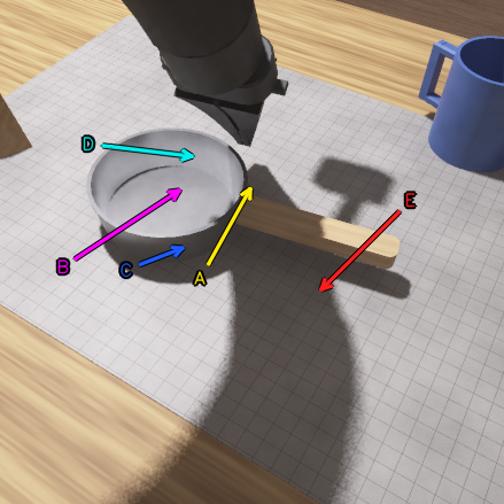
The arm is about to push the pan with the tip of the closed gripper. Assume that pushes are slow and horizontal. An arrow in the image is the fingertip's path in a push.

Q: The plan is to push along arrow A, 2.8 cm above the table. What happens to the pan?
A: It slides, and turns counterclockwise by about 25° (seen from above).

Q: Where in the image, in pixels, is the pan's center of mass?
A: (181, 202)

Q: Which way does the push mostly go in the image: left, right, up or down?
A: up

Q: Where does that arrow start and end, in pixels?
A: From (208, 264) to (250, 188)
